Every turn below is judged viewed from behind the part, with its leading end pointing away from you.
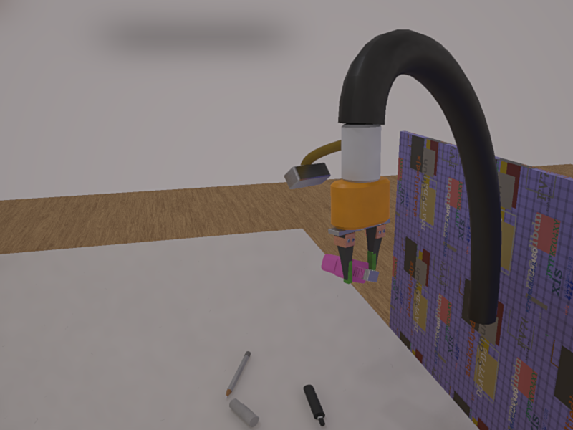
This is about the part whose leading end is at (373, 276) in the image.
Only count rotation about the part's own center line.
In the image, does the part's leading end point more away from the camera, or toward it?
Toward
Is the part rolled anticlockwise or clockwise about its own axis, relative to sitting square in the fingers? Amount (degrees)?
Anticlockwise, 20.0 deg
